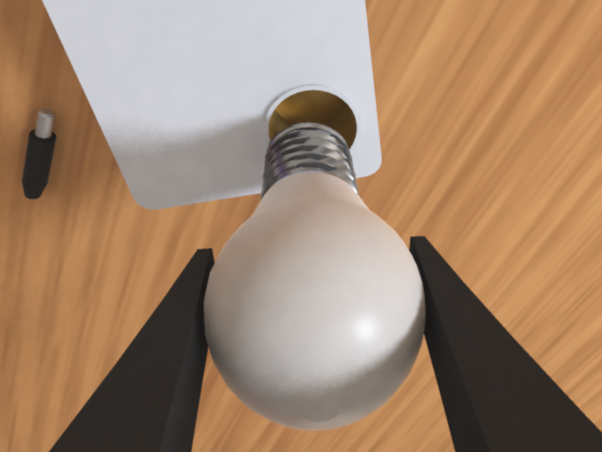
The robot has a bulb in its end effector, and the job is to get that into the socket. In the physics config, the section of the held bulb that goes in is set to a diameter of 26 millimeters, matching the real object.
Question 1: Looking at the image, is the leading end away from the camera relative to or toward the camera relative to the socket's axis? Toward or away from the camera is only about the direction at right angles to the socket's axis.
away
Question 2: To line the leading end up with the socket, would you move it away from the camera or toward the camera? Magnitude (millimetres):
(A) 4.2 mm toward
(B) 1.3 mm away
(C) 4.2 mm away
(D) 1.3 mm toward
A
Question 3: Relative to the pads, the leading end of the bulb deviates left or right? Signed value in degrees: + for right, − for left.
0
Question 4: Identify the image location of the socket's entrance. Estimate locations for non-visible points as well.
[312, 130]
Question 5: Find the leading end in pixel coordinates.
[308, 158]
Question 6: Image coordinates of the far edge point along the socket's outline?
[315, 167]
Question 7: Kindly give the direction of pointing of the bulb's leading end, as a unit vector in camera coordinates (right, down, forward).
[-0.06, -0.52, 0.85]
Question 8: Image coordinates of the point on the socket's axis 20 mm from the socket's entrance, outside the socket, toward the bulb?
[315, 166]
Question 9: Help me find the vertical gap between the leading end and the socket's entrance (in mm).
9.1
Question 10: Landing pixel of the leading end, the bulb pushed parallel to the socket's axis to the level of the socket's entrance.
[307, 142]
